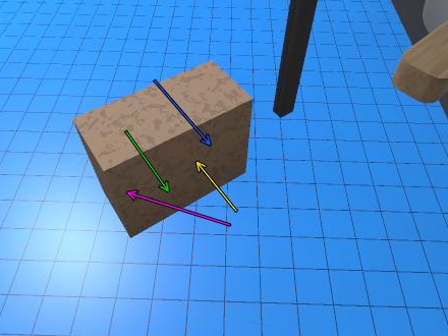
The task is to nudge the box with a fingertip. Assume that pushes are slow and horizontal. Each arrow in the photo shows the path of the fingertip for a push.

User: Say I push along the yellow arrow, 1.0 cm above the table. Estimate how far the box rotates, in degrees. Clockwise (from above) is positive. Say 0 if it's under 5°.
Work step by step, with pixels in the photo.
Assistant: The push goes from [236, 210] to [197, 162].
In the photo, it goes mostly up.
The center of mass is at [171, 149]. Projected to the push's height, it's at [174, 169].
The push's line passes right of the center of mass.
Pushing up, right of the center of mass, turns it counterclockwise.
Answer: -20
